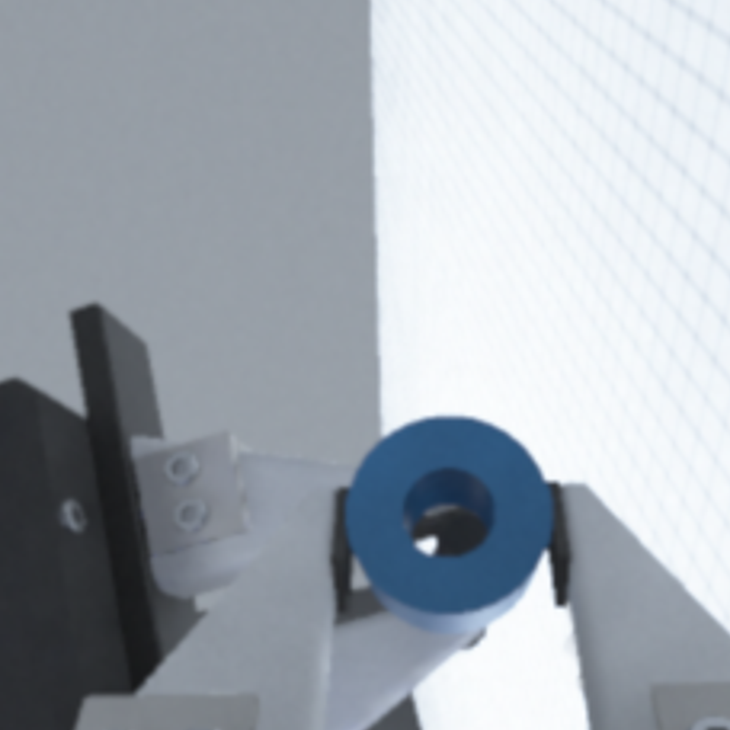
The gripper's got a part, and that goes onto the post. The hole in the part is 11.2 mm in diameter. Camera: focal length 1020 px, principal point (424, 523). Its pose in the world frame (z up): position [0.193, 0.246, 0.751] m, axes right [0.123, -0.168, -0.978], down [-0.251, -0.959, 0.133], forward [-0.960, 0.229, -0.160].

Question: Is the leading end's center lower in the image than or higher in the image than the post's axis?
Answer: Lower
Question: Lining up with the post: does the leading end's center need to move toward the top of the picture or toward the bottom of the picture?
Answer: Up
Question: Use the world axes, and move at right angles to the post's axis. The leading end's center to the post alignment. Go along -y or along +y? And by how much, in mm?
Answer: +y, 2 mm
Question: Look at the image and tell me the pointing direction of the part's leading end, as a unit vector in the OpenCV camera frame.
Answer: [0.03, 0.23, 0.97]
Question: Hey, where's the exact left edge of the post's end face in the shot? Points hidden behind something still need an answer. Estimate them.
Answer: (443, 536)
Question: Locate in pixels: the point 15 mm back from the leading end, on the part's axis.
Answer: (449, 519)
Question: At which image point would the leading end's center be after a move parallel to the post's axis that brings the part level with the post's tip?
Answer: (450, 555)
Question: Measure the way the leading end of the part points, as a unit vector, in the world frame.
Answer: [-0.99, 0.00, -0.15]
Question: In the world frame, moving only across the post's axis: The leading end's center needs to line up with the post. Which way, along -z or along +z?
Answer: -z
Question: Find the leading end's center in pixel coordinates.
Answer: (449, 544)
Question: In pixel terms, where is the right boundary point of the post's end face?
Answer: (489, 536)
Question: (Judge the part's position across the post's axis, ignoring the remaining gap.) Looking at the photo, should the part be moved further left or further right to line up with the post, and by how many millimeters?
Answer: Further right, 2 mm
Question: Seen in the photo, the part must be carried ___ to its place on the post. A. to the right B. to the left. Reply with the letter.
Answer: A
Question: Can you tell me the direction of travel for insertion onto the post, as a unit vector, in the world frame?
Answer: [-0.99, 0.00, -0.15]
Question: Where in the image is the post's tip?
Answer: (466, 536)
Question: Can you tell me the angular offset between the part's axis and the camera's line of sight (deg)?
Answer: 12°
